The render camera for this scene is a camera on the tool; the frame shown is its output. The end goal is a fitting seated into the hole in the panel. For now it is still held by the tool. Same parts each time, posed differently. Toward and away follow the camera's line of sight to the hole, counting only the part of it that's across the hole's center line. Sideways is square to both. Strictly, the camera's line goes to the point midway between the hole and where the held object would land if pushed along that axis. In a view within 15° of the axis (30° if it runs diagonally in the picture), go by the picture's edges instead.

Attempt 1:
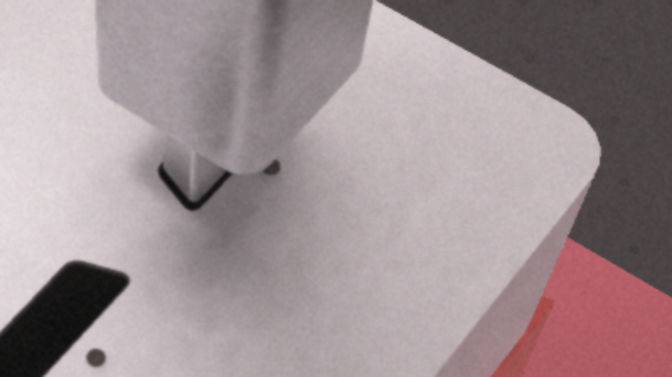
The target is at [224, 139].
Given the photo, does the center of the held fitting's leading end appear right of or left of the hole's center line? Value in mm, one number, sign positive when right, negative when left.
0.0
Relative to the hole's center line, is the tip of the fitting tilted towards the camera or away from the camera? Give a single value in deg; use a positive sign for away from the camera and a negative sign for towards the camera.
0
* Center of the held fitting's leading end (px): [224, 138]
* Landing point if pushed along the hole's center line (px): [224, 139]
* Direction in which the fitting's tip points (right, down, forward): [0.00, 0.44, 0.90]

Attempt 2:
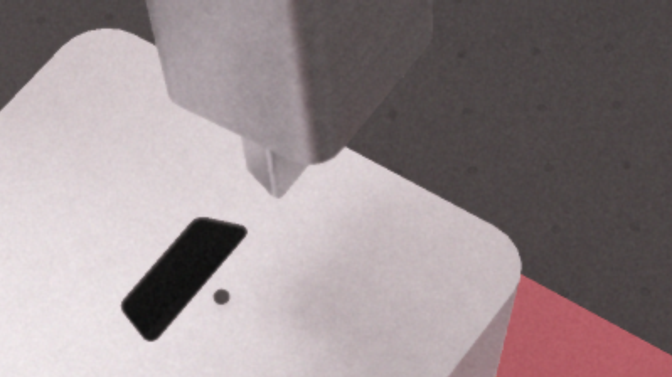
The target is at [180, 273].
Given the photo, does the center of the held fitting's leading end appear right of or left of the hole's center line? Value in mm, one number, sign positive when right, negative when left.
15.3
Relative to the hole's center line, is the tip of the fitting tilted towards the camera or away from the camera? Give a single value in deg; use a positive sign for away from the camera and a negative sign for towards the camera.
-1
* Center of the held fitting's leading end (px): [306, 132]
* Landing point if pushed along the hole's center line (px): [304, 252]
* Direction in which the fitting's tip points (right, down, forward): [0.18, 0.45, 0.88]

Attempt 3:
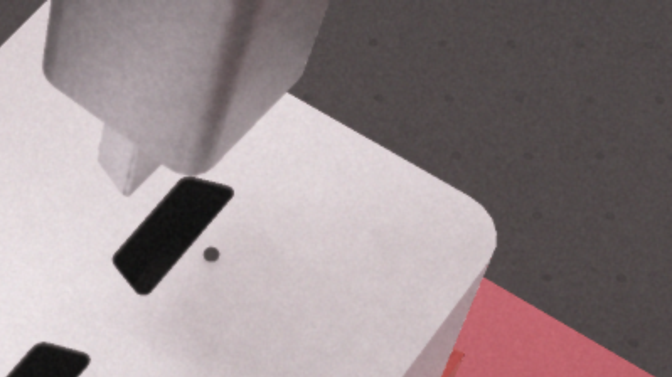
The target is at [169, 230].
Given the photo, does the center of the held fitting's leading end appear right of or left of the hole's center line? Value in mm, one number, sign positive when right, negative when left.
-2.2
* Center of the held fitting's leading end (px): [156, 135]
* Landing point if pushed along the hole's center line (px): [149, 259]
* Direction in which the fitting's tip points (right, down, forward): [-0.15, 0.42, 0.90]

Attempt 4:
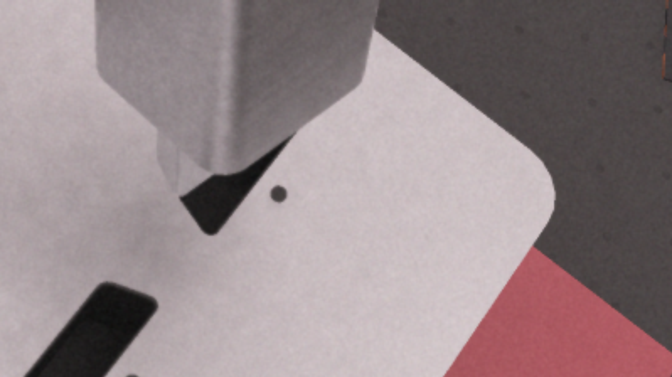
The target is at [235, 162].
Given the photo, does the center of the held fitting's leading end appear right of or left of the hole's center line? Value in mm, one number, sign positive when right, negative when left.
-2.5
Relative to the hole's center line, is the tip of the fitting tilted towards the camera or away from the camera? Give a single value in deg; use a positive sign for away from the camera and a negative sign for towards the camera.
-4
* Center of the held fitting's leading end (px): [224, 138]
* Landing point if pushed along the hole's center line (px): [198, 183]
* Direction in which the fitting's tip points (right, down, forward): [0.00, 0.44, 0.90]

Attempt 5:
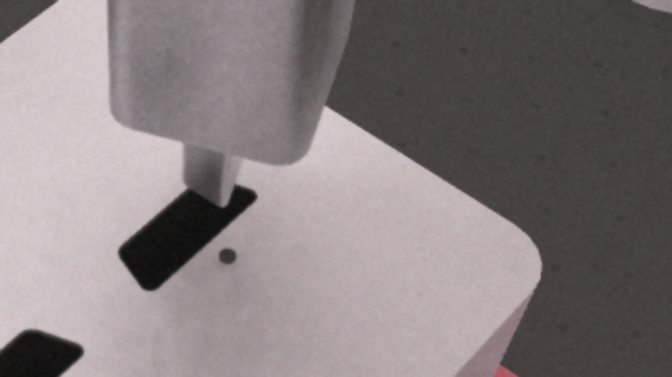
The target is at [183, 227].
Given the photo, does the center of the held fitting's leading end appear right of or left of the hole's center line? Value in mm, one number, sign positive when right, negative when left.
2.9
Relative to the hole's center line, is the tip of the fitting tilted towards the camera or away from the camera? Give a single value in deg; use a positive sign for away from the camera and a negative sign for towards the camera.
6
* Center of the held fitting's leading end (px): [224, 138]
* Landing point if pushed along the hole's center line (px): [214, 199]
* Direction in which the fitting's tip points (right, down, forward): [0.00, 0.44, 0.90]

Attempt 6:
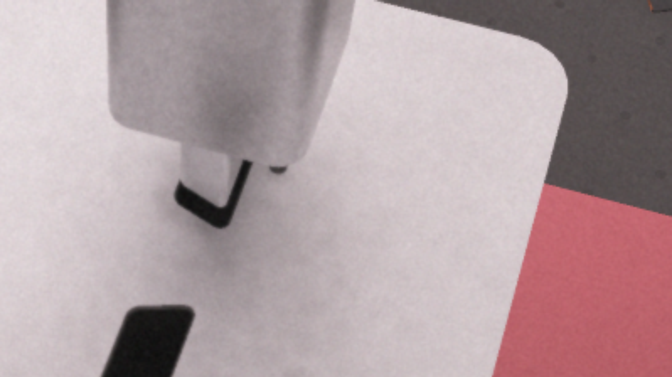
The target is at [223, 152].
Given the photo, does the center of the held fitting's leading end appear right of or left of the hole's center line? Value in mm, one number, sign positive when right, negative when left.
0.0
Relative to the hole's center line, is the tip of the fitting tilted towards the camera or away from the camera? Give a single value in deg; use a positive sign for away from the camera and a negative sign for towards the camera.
0
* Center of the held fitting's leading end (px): [224, 138]
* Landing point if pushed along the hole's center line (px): [223, 152]
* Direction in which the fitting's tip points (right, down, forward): [0.00, 0.44, 0.90]

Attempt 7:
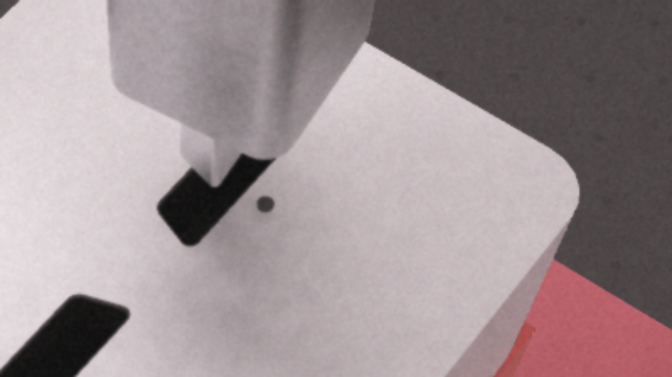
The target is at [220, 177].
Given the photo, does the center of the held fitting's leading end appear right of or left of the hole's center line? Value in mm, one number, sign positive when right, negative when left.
1.0
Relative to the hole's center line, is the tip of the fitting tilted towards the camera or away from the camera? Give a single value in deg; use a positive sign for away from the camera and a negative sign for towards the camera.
3
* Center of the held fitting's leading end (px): [236, 119]
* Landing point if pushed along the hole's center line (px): [230, 164]
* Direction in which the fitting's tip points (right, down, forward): [0.02, 0.40, 0.92]

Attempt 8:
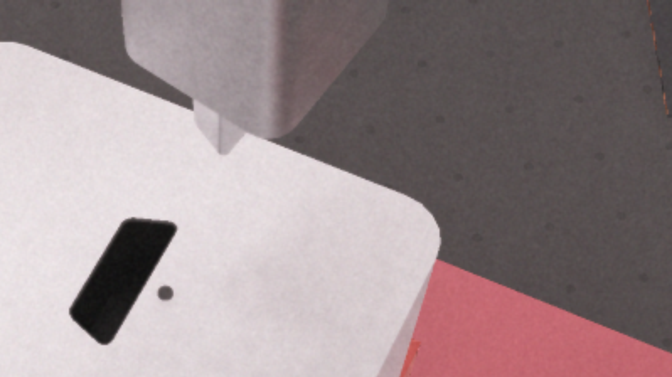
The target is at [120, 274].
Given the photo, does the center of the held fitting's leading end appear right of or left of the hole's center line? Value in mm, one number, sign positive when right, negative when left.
15.0
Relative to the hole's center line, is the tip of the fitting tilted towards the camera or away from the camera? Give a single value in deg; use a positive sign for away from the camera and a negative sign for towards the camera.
5
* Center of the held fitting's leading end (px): [253, 87]
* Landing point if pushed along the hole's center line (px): [240, 227]
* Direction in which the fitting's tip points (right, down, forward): [0.06, 0.33, 0.94]
